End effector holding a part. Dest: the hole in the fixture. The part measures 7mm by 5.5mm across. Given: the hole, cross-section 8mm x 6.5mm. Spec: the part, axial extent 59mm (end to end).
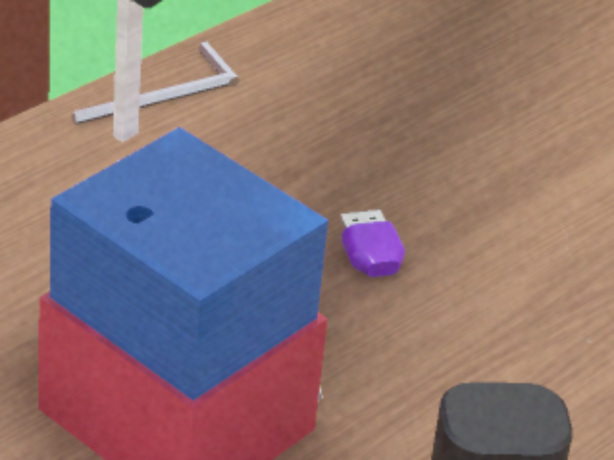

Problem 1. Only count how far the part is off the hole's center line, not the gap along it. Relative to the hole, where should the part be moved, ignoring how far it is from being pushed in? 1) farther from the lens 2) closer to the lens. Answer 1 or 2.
2
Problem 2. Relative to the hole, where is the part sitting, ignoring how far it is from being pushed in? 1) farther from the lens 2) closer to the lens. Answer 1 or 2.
1
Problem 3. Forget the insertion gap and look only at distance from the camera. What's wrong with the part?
Too far from the camera.
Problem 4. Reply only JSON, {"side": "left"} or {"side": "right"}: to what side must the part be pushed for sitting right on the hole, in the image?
{"side": "right"}
